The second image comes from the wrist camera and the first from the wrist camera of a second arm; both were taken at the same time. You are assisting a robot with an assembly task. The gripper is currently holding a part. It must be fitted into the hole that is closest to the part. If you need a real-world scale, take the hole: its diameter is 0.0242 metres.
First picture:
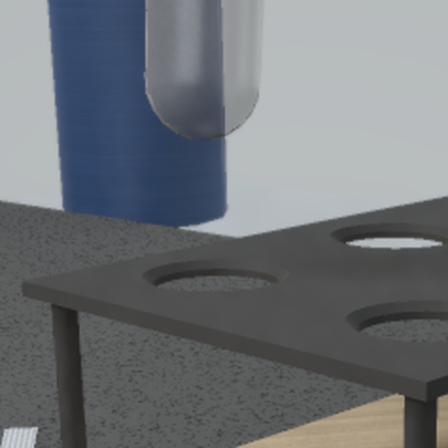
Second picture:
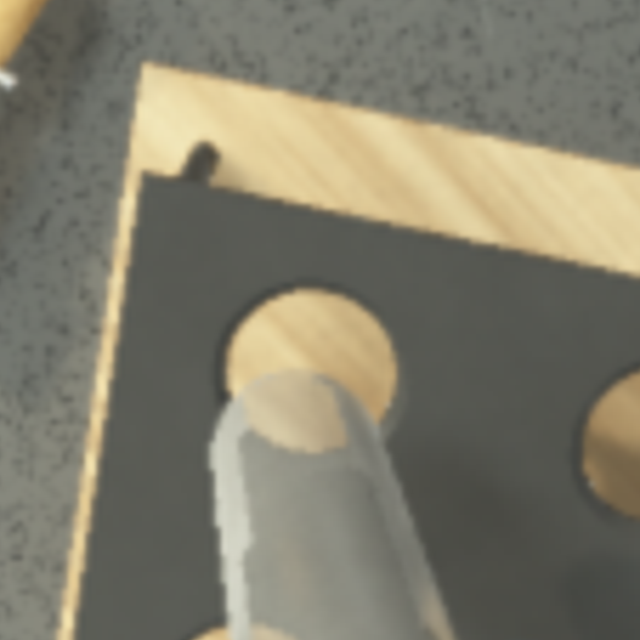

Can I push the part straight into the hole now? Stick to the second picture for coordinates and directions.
No. Tilt the part's back end 6° left, pivoting on its leading end. Move the part 2 mm right. Then push it straight in.
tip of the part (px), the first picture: [201, 139]
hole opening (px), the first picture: [215, 274]
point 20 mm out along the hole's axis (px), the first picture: [211, 168]
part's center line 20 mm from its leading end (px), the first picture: [204, 24]
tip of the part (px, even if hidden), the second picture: [291, 429]
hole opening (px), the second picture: [311, 378]
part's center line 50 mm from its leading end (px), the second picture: [325, 577]
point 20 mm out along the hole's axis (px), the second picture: [306, 422]
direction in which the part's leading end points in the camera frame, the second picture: [-0.11, -0.43, 0.89]
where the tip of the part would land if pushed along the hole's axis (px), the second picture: [298, 372]
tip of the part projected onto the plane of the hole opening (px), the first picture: [206, 275]
